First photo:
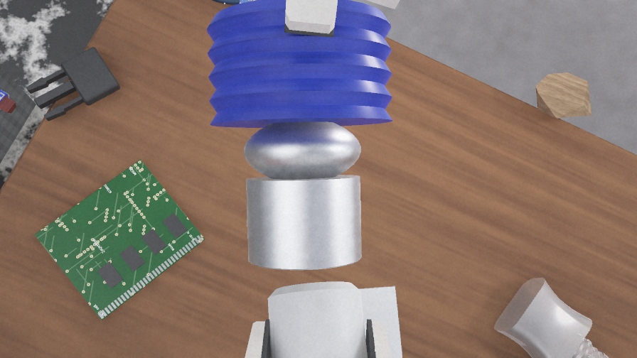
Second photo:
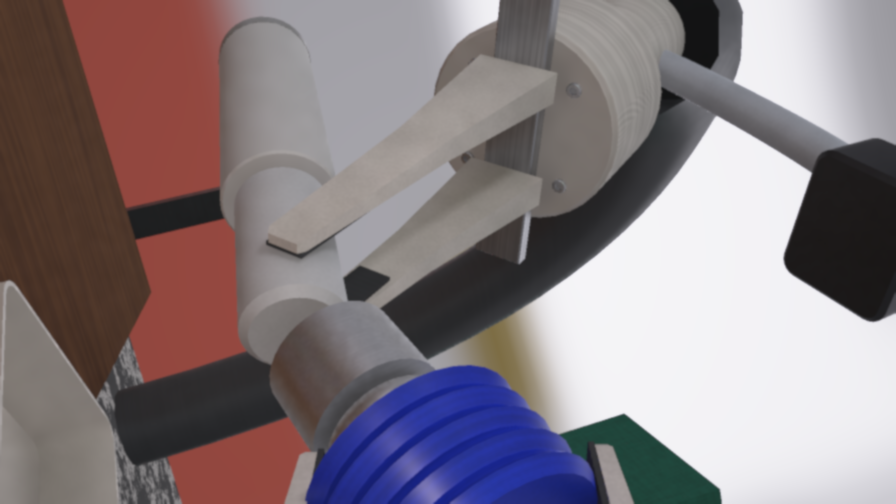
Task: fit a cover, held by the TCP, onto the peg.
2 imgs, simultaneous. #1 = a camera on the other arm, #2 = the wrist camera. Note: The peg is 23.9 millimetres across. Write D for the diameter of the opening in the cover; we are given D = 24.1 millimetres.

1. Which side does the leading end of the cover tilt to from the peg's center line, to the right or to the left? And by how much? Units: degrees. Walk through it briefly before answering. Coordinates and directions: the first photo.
Leading end at (305, 258)
50 mm back along its center line: (300, 56)
If it were straight, that would be at (291, 78)
The difference has a component of 10.0 px to the right
At about 3.84 px/mm, that's 10.0 / 3.84 = 2.6 mm
Its rear end leans asin(2.6 / 50) = 3° that way, so its leading end points to the left
Answer: Left, 3°
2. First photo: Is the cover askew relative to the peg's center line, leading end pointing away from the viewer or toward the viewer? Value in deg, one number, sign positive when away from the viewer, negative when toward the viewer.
20
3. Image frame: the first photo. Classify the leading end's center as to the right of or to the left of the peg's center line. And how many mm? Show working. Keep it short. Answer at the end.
Leading end at (305, 258), peg at (313, 287)
Gap along the axis ≈ 6.5 mm
Pushed straight on, it lands at (307, 284)
Its miss has a component of 6.4 px to the left
Scale that way ≈ 3.97 px/mm
Offset = 6.4 / 3.97 = 1.6 mm
Answer: Left, 1.6 mm
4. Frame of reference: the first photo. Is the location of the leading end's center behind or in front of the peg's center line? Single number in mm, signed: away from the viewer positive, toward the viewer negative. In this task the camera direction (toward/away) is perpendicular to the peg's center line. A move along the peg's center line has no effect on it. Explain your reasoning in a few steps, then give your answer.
The first photo: leading end at (305, 258), peg at (313, 287)
The second photo: leading end at (332, 356), peg at (296, 333)
Let g be the gap along the axis, d the offset away from the first photo's camera, and s the offset to the right in the first photo
s ≈ -1.6 mm
In the first photo it looks 7.2 mm out along the axis: 0.99 g - 0.11 d = 7.2
In the second photo it looks 6.9 mm across the axis (right is positive): -1.0 d + 0.04 s = 6.9
Solving: g = 6.5 mm, d = -7.0 mm
Answer: -7.0
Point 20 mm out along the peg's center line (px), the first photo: (307, 212)
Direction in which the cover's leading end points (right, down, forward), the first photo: [0.02, 1.00, 0.05]
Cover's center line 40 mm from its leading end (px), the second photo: (436, 491)
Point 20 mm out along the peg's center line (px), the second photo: (304, 404)
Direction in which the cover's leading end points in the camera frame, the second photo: [-0.55, -0.50, 0.67]
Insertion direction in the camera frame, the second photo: [-0.23, -0.60, 0.77]
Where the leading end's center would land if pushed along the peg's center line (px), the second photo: (329, 335)
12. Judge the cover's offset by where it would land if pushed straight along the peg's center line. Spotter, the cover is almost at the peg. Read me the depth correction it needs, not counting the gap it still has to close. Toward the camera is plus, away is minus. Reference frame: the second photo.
+2.1 mm
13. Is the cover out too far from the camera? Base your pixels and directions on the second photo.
Yes
